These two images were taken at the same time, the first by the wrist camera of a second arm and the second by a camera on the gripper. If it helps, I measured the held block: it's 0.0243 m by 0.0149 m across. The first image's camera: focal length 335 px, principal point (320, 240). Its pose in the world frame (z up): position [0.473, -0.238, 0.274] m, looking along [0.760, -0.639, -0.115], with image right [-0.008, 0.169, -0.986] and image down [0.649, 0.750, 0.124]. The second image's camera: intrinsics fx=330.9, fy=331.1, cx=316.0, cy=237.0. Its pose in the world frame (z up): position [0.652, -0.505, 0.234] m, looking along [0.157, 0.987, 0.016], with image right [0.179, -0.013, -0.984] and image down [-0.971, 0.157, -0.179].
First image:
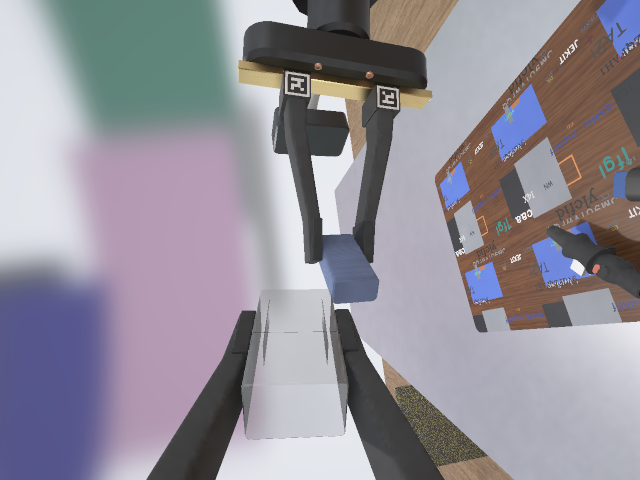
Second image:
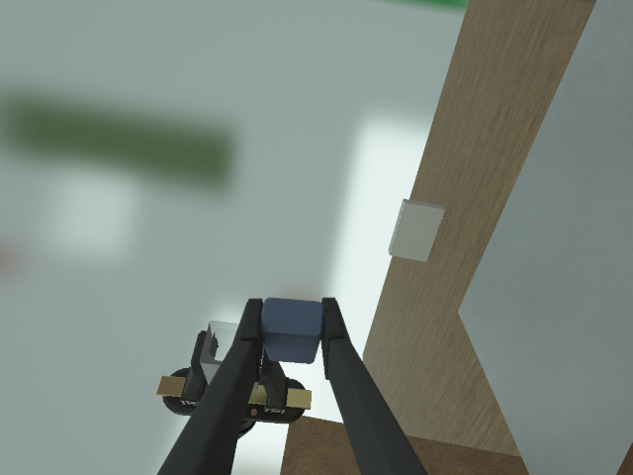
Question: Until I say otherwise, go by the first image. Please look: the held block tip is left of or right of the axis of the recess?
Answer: right
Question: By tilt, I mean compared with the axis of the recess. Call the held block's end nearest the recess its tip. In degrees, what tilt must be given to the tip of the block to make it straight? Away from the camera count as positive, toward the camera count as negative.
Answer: -6°
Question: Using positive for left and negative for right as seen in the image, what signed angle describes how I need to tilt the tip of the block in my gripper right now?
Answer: 6°
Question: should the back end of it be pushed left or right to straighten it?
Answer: right
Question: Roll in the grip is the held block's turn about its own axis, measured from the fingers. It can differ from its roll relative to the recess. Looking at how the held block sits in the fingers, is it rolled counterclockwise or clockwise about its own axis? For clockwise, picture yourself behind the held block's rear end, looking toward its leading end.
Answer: clockwise
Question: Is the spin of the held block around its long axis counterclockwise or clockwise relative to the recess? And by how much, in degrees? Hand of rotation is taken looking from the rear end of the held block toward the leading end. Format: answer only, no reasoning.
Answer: 0°
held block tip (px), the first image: (356, 291)
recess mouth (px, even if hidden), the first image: (295, 311)
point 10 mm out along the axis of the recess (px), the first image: (295, 299)
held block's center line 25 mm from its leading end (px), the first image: (344, 266)
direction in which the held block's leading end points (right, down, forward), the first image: [0.18, 0.45, -0.88]
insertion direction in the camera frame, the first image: [0.07, 0.37, -0.93]
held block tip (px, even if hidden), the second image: (292, 348)
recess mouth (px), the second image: (234, 344)
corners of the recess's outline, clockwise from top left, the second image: (215, 327), (260, 332), (255, 361), (208, 356)
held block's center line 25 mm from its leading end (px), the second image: (292, 335)
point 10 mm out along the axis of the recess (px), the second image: (234, 337)
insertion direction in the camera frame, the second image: [-0.18, 0.57, 0.80]
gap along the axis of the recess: 12.7 mm
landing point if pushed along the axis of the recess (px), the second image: (289, 355)
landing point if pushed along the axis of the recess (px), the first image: (360, 305)
